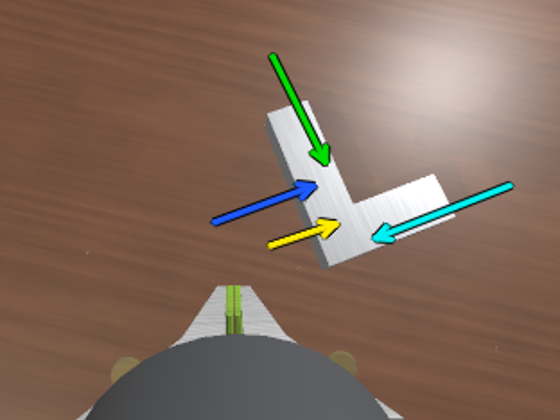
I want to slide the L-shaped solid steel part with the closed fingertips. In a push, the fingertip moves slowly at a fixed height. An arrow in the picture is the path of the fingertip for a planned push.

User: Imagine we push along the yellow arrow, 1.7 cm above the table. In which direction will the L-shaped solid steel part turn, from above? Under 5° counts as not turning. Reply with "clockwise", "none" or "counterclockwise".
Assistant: counterclockwise
